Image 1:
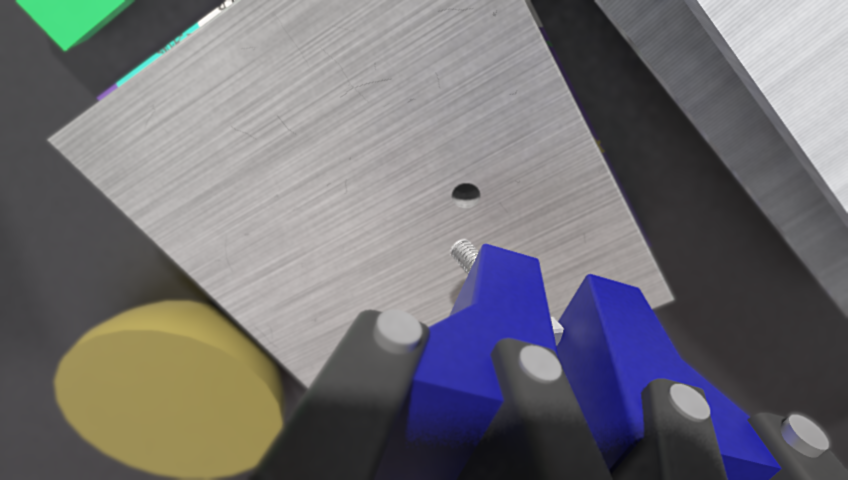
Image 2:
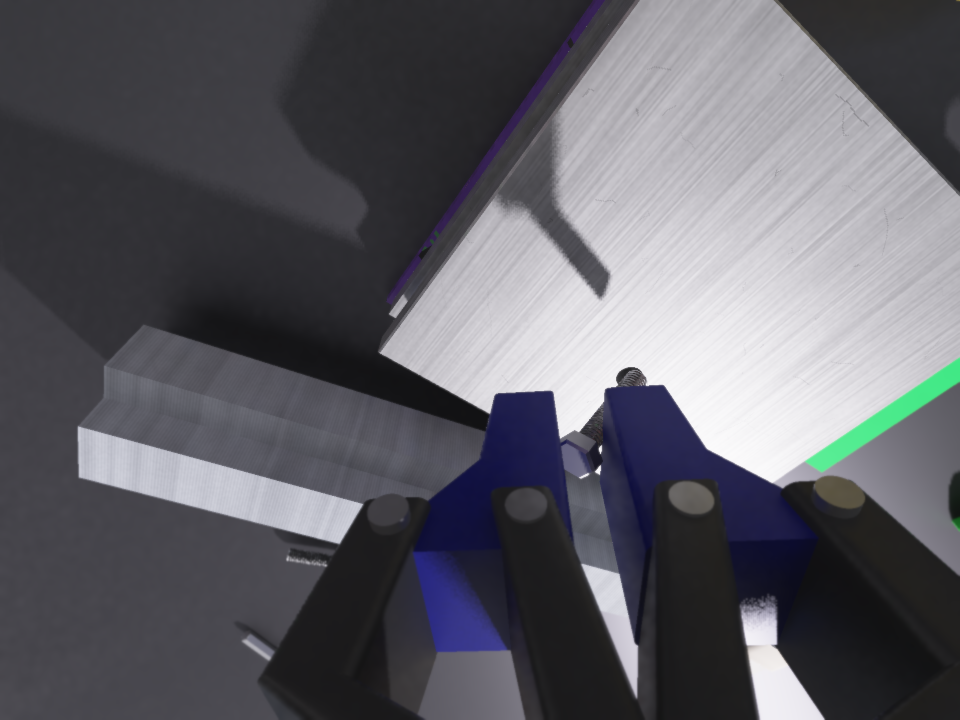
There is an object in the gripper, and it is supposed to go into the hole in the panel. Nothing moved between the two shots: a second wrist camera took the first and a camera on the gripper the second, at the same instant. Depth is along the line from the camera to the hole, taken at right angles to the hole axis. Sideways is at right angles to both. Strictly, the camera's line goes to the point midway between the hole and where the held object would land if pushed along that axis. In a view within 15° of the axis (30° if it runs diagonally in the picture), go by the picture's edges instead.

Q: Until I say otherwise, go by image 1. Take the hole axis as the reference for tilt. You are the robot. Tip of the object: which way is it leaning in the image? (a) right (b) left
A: b
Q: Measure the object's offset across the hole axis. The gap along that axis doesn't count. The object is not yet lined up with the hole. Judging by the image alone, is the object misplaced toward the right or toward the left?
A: Toward the left
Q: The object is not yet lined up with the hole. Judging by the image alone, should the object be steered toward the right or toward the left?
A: Toward the right
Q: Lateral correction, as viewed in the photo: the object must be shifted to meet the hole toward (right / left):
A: Right
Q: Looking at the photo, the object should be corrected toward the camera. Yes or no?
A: Yes
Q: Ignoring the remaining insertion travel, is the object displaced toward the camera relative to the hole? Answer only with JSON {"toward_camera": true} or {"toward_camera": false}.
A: {"toward_camera": false}
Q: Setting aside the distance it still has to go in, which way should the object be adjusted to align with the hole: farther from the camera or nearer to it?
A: Nearer
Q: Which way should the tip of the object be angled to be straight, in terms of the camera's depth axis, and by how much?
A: Away from the camera, 15.4°
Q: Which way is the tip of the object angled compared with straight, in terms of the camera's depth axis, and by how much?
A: Toward the camera, 15.4°
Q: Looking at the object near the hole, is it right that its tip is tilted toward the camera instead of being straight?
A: Yes
